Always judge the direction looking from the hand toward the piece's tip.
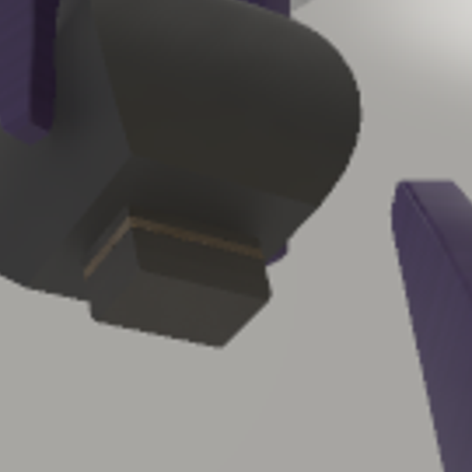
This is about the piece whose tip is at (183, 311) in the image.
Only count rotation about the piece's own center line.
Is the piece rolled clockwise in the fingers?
yes
